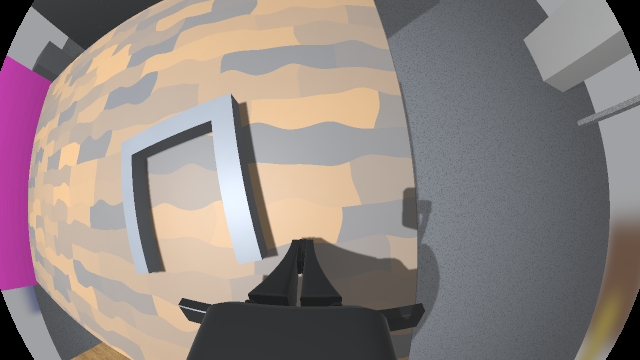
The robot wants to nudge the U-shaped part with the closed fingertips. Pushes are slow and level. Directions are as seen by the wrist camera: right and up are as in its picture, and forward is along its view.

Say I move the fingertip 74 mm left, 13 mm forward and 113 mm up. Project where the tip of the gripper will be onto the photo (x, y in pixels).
(217, 97)

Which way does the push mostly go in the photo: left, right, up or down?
up

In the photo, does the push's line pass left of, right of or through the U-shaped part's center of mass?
Right of it

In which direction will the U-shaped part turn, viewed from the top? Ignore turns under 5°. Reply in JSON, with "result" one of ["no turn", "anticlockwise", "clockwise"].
{"result": "anticlockwise"}

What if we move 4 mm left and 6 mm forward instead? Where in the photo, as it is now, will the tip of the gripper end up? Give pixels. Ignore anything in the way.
(298, 242)

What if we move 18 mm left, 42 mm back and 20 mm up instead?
(258, 230)

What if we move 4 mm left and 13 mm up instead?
(297, 227)
